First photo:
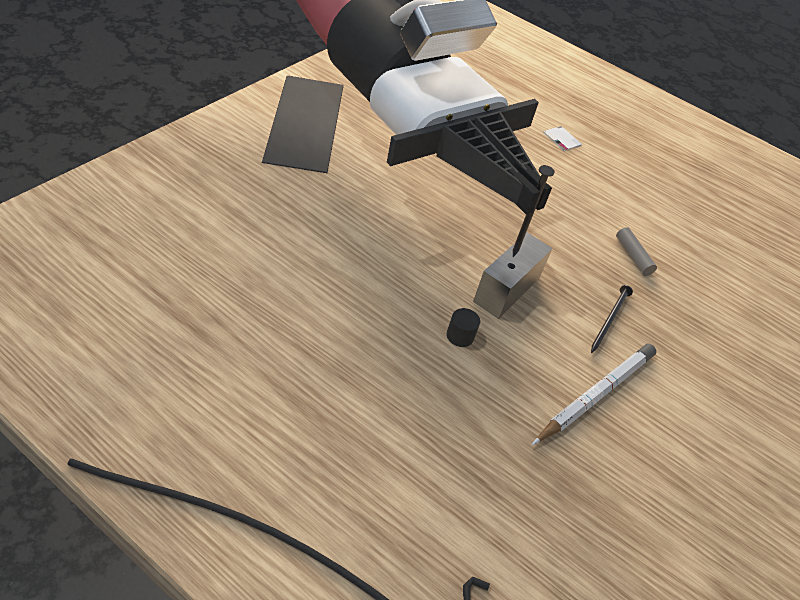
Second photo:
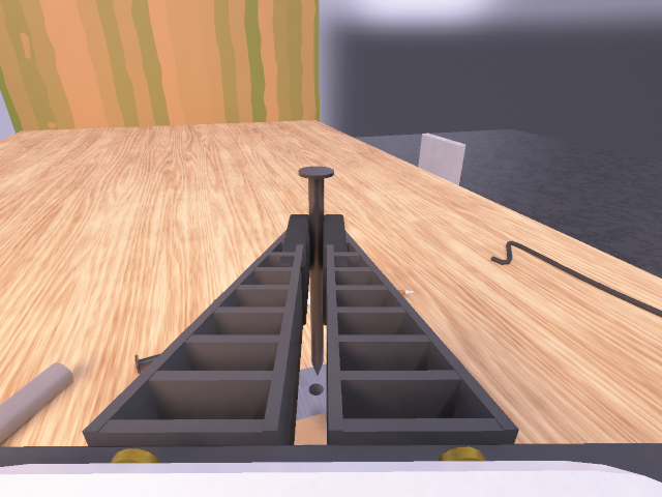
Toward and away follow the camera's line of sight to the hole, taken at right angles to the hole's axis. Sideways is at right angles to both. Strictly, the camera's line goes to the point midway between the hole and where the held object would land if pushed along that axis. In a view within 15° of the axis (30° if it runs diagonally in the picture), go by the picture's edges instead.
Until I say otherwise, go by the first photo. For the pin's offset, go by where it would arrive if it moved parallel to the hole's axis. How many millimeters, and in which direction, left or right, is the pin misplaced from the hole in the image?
1 mm, left
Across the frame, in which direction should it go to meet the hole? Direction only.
right
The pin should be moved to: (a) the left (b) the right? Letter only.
b
